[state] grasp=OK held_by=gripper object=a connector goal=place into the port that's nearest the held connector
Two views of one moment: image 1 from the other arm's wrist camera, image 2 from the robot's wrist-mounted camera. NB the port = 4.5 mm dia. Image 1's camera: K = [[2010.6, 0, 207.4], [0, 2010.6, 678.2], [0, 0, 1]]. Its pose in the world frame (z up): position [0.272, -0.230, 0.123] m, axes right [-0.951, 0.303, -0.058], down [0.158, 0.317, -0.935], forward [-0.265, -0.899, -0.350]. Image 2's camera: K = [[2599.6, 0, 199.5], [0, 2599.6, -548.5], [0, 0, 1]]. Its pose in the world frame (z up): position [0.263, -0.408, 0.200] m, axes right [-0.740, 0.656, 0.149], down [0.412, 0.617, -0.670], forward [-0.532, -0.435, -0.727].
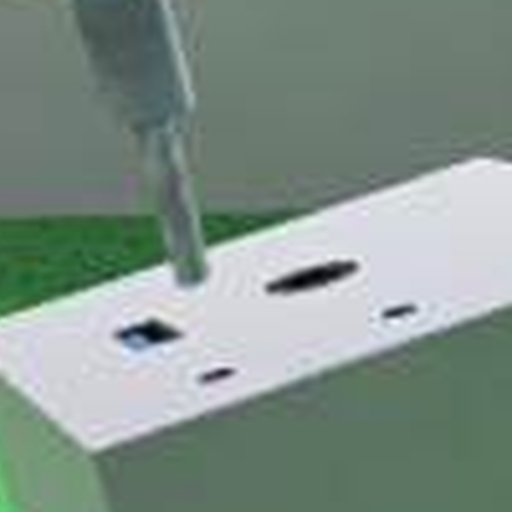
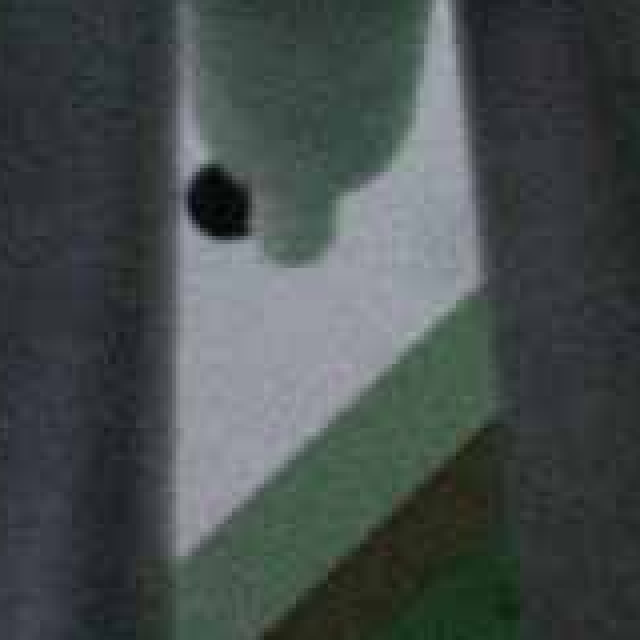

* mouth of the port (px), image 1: (216, 375)
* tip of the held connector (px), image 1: (195, 284)
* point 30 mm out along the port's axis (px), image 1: (144, 108)
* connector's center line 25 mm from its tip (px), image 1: (131, 48)
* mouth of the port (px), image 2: (227, 199)
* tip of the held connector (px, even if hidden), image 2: (293, 230)
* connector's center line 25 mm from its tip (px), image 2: (306, 22)
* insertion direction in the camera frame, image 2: [0.01, 0.57, 0.82]
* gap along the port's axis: 12 mm
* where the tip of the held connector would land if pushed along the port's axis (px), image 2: (288, 306)
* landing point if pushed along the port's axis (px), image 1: (223, 389)
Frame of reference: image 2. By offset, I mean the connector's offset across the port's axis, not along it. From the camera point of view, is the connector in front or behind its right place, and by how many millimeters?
In front, 5 mm
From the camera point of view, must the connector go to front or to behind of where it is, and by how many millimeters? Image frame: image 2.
To behind, 5 mm
